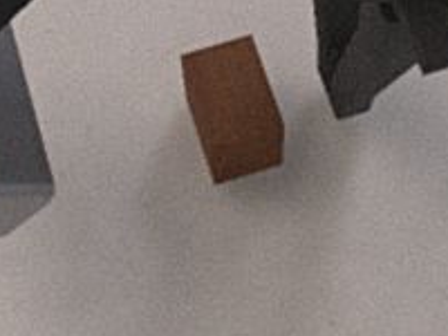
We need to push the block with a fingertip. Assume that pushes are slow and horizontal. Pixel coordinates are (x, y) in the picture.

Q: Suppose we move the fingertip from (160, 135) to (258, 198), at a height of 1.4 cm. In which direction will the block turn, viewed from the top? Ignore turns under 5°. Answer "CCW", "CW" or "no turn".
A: CCW
